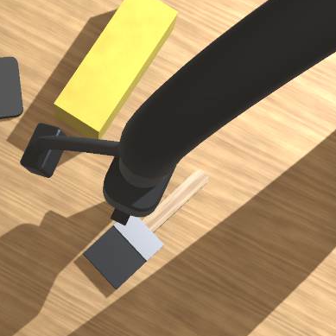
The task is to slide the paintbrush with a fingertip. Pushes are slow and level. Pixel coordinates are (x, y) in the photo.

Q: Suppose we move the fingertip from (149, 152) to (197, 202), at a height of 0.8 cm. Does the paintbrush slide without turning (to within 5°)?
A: No.
